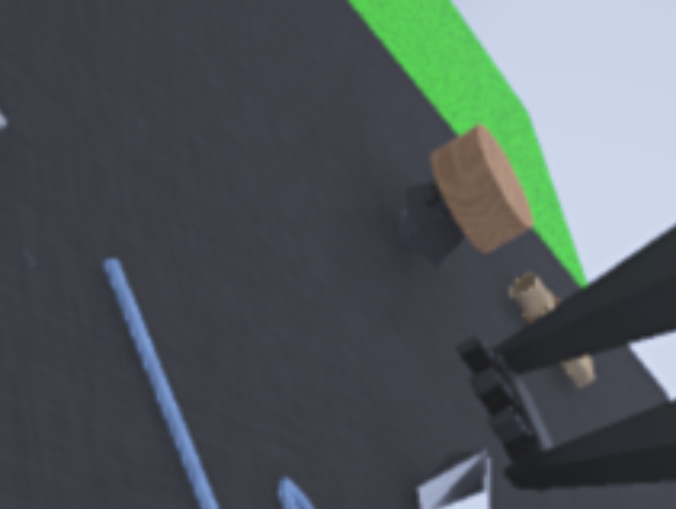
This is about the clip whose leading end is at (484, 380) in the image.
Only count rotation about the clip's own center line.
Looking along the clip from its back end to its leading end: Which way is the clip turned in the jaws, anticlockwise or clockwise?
Clockwise
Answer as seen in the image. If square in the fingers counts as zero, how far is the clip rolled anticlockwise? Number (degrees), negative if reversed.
12
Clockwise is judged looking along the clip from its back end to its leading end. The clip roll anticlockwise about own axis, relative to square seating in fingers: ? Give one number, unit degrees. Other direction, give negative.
-12
